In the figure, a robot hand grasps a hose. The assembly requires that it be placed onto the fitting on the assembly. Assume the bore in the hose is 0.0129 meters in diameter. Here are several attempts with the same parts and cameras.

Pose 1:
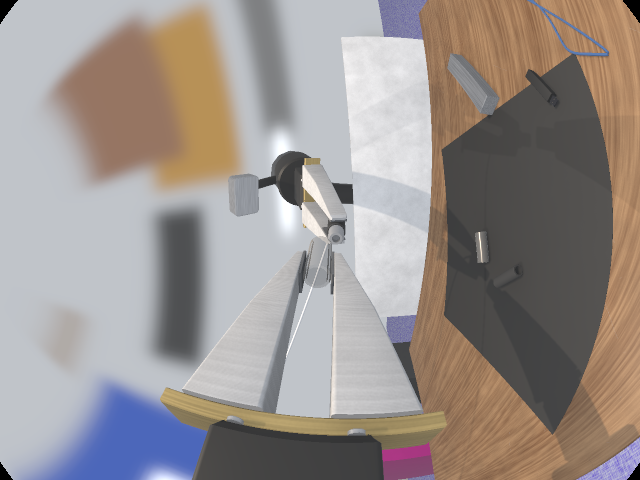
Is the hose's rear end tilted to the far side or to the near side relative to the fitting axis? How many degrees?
far side, 1 degree
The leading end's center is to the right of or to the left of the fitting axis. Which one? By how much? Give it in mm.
left, 11 mm
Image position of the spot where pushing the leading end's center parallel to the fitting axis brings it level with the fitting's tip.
[321, 240]

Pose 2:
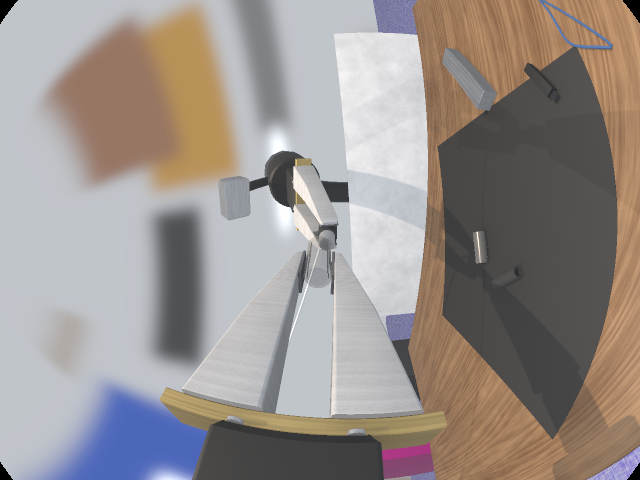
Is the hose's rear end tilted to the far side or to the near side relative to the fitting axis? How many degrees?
0 degrees
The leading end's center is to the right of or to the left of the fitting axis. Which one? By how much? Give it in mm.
left, 5 mm
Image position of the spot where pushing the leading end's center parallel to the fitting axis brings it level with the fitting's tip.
[319, 245]

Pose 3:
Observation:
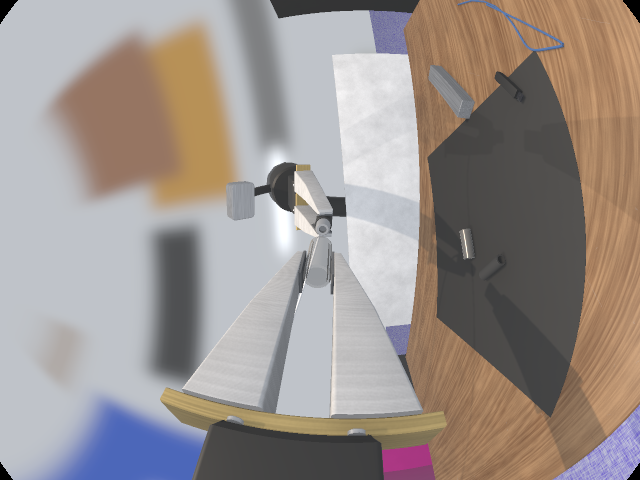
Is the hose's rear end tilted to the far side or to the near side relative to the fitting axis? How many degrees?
far side, 5 degrees
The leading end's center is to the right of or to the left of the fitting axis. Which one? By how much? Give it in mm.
right, 1 mm
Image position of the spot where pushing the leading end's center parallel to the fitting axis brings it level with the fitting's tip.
[322, 233]

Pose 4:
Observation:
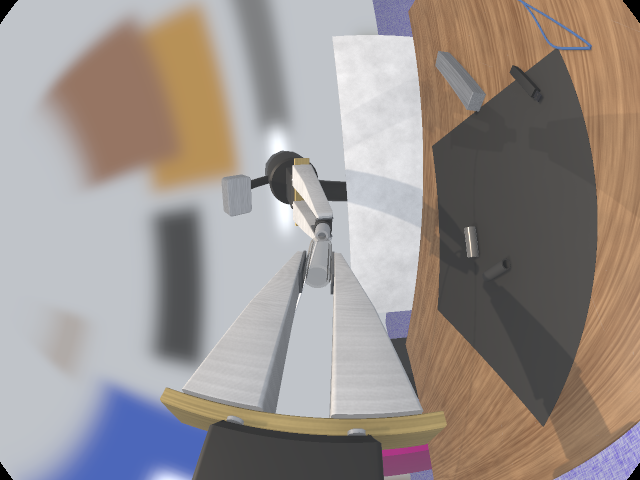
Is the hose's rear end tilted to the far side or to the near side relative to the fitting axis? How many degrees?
0 degrees
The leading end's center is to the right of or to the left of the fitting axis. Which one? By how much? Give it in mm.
0 mm
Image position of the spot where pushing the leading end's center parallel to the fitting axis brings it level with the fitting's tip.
[322, 236]

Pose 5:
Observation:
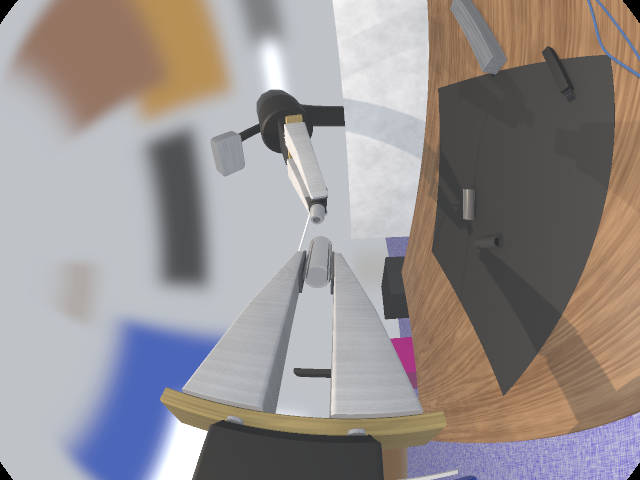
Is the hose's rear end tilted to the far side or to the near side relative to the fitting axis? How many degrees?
near side, 21 degrees
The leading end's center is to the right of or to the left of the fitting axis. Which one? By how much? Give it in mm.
right, 4 mm
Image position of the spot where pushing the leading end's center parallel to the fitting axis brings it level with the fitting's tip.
[322, 220]

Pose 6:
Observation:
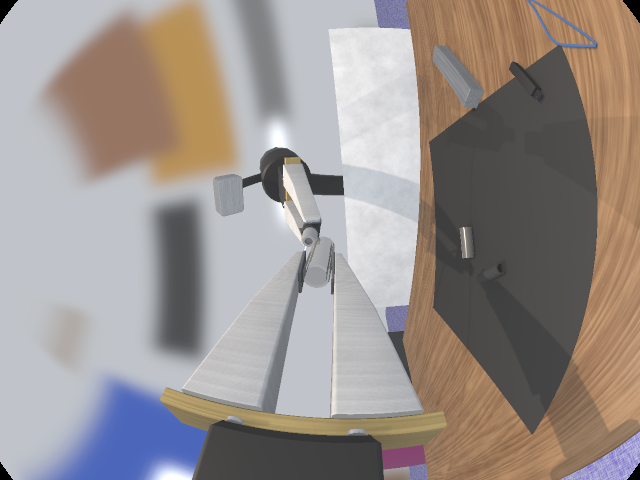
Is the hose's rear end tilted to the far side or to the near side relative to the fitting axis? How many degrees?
near side, 2 degrees
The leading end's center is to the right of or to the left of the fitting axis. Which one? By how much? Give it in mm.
right, 12 mm
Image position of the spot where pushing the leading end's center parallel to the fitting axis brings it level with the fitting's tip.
[324, 238]

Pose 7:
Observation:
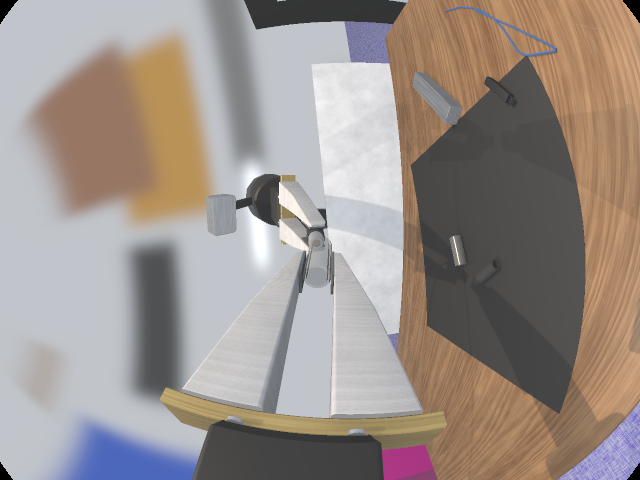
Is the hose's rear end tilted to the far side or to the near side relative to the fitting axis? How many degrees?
far side, 7 degrees
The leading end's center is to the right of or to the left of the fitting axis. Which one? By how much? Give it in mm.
right, 3 mm
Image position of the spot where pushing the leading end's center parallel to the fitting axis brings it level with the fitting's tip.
[320, 241]

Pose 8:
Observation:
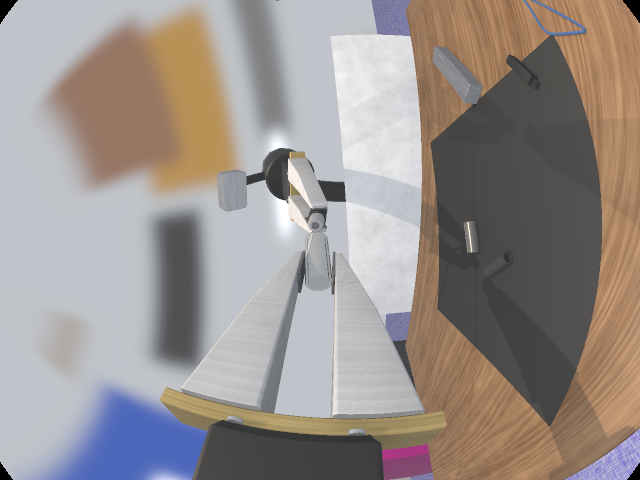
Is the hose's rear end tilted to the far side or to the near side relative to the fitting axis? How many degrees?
far side, 14 degrees
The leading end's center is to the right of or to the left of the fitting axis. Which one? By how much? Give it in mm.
right, 3 mm
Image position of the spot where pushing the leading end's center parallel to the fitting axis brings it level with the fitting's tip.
[317, 231]
